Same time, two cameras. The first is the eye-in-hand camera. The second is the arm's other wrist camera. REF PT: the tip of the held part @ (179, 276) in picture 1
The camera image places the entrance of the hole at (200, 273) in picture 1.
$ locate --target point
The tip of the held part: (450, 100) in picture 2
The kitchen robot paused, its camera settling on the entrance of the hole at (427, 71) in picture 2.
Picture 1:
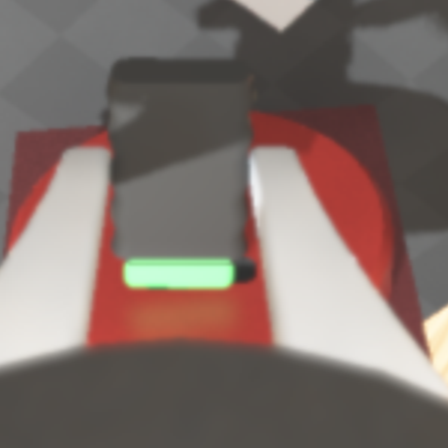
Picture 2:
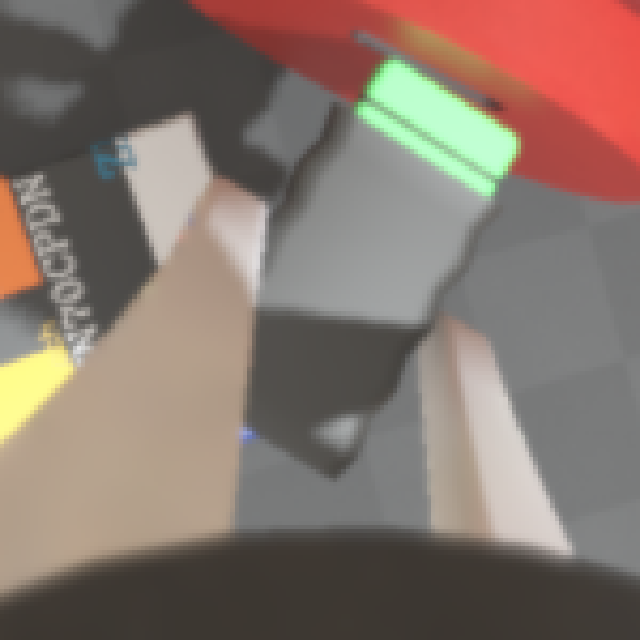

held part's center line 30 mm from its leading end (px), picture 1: (180, 108)
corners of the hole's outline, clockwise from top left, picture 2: (346, 35), (356, 28), (509, 108), (495, 112)
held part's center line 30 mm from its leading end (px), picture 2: (287, 375)
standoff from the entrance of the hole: 0.18 cm
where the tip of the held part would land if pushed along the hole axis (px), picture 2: (459, 83)
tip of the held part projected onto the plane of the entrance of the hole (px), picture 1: (180, 285)

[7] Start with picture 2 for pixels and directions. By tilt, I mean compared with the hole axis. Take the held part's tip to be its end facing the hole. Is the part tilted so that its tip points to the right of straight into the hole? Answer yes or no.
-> yes

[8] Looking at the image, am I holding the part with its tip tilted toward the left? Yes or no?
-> No

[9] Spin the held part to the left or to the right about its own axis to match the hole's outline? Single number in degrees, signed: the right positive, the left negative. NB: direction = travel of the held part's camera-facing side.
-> -1

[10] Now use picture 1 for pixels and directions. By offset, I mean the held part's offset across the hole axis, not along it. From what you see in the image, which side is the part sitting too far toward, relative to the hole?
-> The left

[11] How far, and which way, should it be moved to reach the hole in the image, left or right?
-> 3.0 mm right

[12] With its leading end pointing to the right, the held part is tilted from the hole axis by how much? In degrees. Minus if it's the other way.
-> -5

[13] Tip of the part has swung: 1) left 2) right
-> 1

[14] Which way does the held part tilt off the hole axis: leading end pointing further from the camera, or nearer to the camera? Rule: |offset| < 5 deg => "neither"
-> neither
